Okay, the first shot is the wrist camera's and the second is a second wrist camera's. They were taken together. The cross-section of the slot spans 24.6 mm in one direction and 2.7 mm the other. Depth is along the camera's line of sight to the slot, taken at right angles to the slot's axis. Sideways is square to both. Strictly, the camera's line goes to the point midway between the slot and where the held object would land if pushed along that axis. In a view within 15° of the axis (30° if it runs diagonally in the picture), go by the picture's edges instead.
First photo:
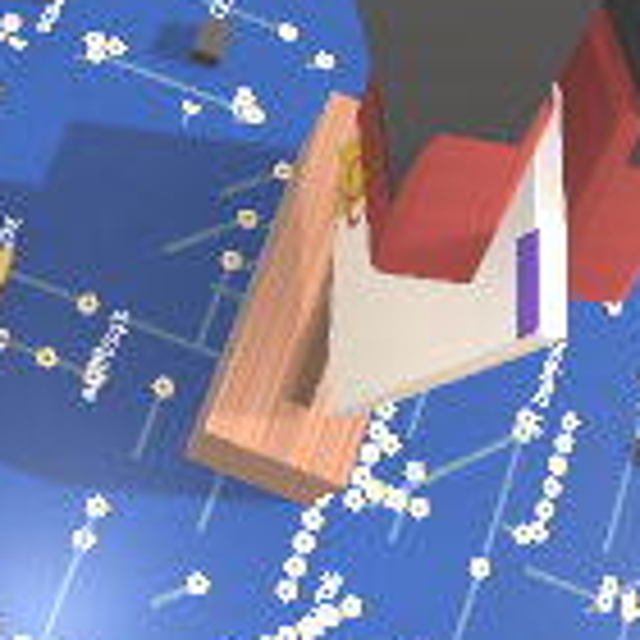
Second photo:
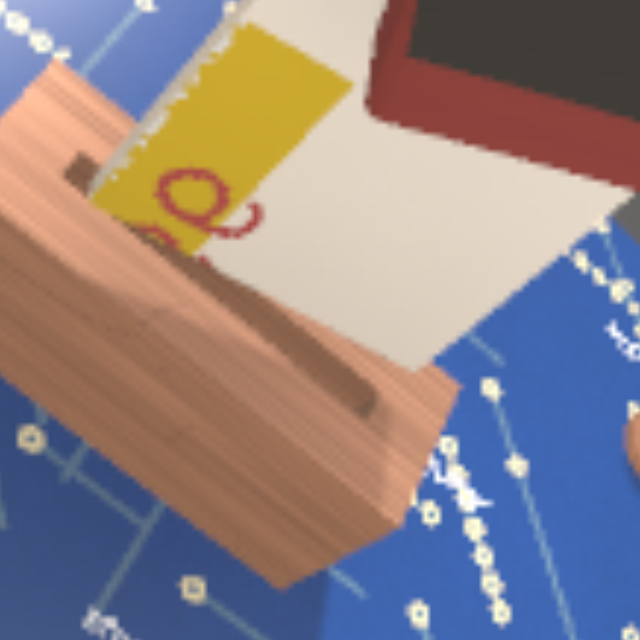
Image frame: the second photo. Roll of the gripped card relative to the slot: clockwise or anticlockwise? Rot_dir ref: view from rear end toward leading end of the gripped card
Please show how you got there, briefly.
Across its leading end, its midline runs from (88, 192) to (413, 362)
Matched to the slot, that would run from (104, 158) to (406, 399)
So it's rolled about 16° anticlockwise
So: anticlockwise

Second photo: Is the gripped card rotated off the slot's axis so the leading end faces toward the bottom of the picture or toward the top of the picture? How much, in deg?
2° down

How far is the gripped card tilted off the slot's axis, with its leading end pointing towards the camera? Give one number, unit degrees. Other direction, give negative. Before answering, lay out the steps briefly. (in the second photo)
If it were straight, the gripped card would be seen about 44° from end-on
It's seen about 51° from end-on
Its rear end leans 51 - 44 = 7° further from the camera, so its leading end points nearer to the camera
So: 7

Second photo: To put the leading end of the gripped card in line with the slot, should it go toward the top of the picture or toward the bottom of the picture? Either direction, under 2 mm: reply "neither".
neither
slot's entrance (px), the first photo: (340, 276)
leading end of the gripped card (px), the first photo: (343, 279)
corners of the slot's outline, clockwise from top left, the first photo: (366, 155), (393, 167), (309, 410), (280, 398)
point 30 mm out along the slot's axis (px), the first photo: (464, 128)
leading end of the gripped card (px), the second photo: (259, 281)
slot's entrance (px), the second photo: (225, 286)
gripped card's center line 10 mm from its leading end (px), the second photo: (357, 185)
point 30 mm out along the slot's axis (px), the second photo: (539, 1)
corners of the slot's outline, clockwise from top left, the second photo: (80, 150), (381, 392), (367, 421), (60, 176)
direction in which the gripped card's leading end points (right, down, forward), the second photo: [-0.47, 0.53, 0.70]
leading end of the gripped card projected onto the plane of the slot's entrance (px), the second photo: (239, 298)
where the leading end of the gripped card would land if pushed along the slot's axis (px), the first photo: (336, 287)

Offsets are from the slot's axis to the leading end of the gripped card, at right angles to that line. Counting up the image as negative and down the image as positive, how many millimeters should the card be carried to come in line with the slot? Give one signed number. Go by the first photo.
-1.0 mm

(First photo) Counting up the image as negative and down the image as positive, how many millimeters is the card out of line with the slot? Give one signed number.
+1.0 mm
